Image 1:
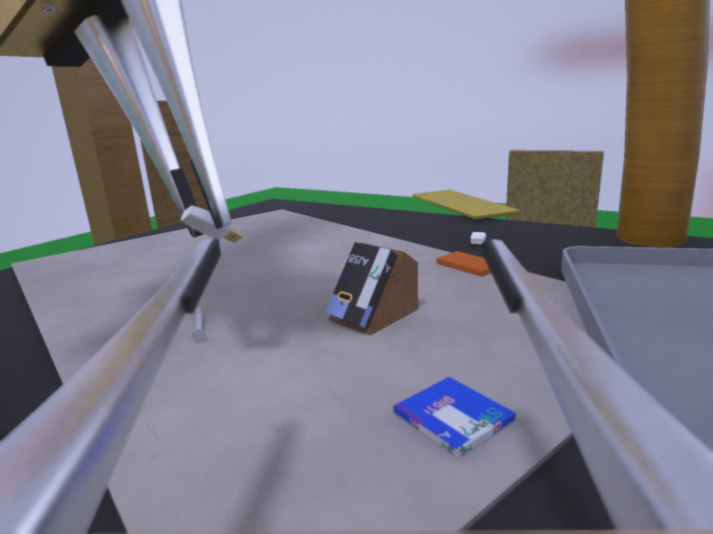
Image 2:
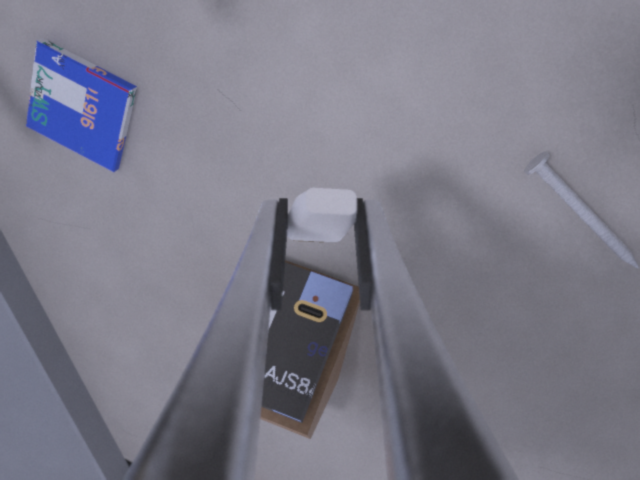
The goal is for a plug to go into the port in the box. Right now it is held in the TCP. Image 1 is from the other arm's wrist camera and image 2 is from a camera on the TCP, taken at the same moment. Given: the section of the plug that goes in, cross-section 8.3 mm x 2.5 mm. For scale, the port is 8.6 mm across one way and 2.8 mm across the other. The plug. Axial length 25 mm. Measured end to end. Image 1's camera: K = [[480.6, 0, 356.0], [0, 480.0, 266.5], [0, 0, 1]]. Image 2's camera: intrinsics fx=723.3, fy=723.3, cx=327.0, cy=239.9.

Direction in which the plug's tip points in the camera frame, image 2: [-0.19, 0.25, 0.95]

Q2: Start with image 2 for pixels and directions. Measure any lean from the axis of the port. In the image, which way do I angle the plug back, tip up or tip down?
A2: Tip down

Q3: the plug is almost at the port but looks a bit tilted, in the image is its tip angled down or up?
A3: its tip is angled up.
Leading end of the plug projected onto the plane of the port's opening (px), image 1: (338, 293)
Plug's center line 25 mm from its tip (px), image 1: (186, 213)
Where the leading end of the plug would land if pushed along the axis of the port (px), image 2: (325, 318)
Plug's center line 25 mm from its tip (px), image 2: (331, 201)
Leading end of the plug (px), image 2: (308, 236)

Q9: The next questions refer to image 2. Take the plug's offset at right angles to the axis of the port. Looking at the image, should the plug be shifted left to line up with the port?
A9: Yes

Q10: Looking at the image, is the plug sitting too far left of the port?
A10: No

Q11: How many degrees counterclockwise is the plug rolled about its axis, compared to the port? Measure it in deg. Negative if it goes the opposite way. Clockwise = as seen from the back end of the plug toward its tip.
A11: 22
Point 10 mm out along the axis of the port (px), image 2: (308, 302)
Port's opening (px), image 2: (310, 311)

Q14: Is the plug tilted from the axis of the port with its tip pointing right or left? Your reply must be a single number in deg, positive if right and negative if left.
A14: -13

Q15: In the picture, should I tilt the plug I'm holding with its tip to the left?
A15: No
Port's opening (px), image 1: (344, 296)
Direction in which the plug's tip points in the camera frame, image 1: [0.74, 0.40, 0.55]

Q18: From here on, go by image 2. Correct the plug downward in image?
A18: No

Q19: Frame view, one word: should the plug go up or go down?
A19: up
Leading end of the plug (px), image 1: (238, 238)
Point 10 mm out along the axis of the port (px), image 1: (333, 290)
